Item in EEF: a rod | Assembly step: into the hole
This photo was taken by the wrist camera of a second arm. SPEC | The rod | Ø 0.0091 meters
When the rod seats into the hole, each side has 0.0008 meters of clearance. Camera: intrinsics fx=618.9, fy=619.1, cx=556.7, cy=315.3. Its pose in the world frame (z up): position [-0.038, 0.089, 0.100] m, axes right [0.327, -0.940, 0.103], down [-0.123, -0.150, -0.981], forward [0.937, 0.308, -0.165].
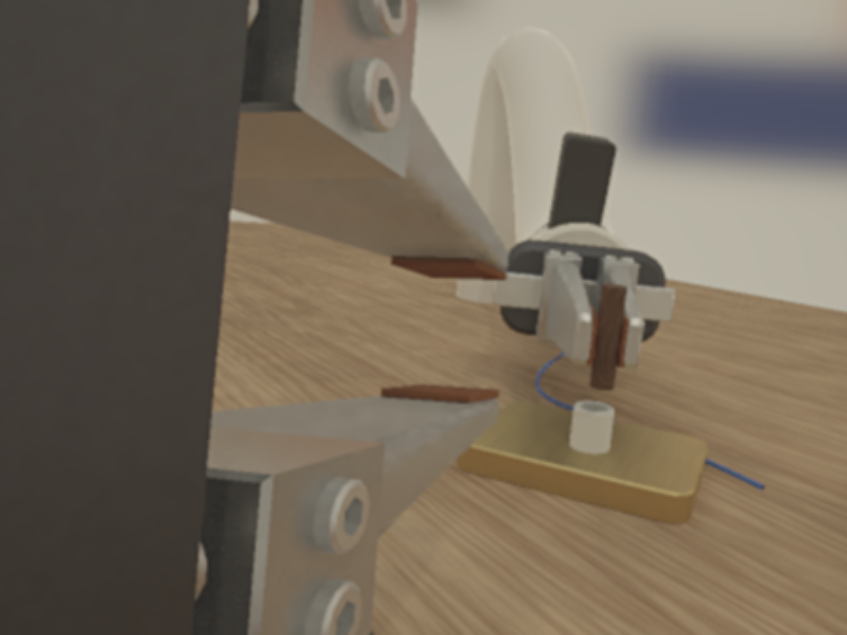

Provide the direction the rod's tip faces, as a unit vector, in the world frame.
[0.05, 0.02, -1.00]
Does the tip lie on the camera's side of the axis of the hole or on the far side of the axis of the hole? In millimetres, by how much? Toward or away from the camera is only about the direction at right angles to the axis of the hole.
Hard to tell from this view: probably between 22.0 mm to the camera's side and 11.0 mm to the camera's side. I'd look again from closer, or from another side.
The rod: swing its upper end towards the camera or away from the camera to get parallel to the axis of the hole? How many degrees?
3° away
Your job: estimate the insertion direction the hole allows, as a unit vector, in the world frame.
[0.00, 0.00, -1.00]
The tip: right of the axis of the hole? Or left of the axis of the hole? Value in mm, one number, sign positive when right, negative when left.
+1.9
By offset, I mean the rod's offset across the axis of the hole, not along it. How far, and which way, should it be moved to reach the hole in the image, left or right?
1.9 mm left
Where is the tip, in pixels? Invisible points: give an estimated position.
(601, 386)
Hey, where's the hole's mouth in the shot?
(594, 407)
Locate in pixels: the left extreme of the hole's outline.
(580, 405)
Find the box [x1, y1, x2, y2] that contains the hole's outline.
[580, 402, 607, 411]
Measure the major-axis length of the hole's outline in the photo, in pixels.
28
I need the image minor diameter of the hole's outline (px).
8
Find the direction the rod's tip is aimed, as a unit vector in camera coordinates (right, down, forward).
[-0.10, 0.97, 0.22]
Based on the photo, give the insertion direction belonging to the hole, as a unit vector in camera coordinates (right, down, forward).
[-0.10, 0.98, 0.16]
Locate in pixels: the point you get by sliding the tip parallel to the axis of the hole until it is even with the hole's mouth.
(597, 419)
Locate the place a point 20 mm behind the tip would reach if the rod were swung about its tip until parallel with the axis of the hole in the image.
(608, 332)
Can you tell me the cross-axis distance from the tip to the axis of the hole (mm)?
14.3
